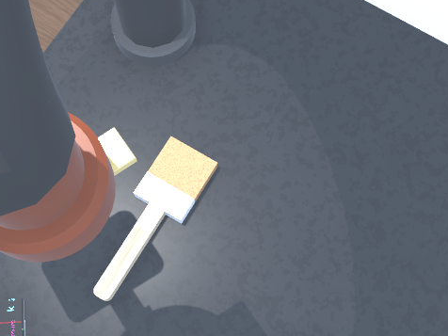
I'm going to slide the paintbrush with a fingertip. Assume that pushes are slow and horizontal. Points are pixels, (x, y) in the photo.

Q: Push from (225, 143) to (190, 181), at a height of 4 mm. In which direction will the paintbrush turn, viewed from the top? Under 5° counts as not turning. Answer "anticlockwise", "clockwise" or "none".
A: none
